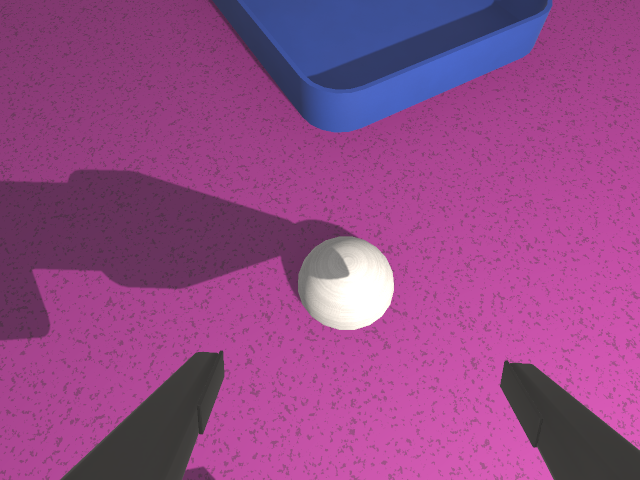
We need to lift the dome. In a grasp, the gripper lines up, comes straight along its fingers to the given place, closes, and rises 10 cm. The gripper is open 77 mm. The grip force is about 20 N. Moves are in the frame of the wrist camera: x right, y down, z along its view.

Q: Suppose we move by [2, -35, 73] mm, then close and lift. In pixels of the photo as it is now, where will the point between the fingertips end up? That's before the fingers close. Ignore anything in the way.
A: [351, 240]

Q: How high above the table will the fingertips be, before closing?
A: 28 mm

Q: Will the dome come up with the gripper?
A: No.

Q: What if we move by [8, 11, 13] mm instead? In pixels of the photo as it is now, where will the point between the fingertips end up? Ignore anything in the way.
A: [384, 392]

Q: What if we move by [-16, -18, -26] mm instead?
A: [302, 318]

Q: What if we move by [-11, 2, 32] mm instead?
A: [322, 349]

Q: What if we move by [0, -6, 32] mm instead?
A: [353, 324]

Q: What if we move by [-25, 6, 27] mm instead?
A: [279, 364]

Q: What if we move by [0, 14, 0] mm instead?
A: [362, 418]

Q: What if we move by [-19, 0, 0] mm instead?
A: [292, 368]

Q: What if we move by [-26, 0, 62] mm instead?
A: [286, 326]
